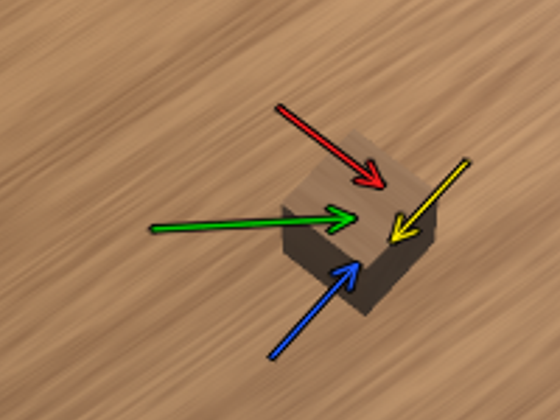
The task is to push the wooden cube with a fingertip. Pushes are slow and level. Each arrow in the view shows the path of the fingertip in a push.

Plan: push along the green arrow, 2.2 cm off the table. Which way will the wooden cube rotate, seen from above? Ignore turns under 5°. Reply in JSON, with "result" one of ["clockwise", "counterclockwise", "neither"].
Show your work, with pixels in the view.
The push goes from (153, 229) to (352, 218).
In the view, it goes mostly right.
The center of mass is at (359, 222).
The push's line passes through the center of mass.
Pushing right, through the center of mass, slides it with almost no turn.
Answer: {"result": "neither"}
